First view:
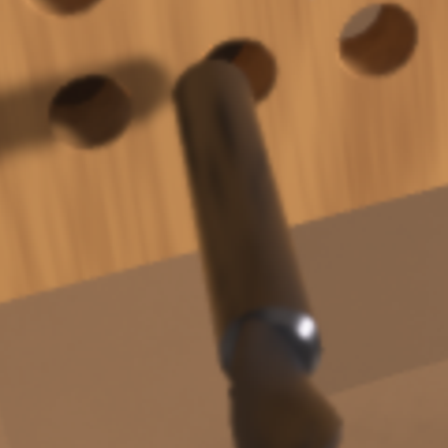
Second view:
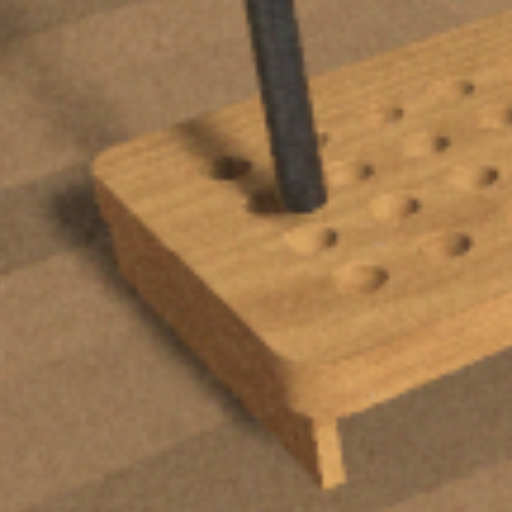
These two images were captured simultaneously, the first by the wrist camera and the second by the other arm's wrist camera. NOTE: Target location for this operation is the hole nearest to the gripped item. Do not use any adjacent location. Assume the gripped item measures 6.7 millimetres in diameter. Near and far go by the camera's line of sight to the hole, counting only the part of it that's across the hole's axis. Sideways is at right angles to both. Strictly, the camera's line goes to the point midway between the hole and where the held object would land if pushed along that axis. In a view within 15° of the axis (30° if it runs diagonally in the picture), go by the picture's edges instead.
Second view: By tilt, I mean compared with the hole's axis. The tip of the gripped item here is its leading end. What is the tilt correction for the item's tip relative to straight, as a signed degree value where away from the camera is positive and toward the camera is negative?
+10.8°
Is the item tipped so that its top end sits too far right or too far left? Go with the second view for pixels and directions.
left
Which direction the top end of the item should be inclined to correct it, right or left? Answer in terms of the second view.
It should be inclined to the right.
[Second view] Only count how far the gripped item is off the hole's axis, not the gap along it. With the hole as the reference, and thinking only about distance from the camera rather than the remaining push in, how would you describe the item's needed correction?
Closer to the camera
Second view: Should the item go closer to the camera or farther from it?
Closer
